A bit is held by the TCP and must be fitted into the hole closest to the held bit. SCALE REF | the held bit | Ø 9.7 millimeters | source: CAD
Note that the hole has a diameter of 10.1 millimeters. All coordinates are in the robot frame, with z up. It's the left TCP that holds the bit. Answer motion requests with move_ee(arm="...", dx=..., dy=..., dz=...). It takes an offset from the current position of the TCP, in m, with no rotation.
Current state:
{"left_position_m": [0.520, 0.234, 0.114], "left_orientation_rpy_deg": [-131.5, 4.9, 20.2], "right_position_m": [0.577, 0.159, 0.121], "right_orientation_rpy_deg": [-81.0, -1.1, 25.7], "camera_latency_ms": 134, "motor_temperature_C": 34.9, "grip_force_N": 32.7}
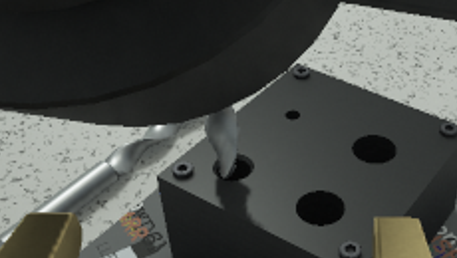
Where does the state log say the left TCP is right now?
[0.520, 0.234, 0.114]
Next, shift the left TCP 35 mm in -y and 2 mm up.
move_ee(arm="left", dx=0.000, dy=-0.035, dz=0.002)
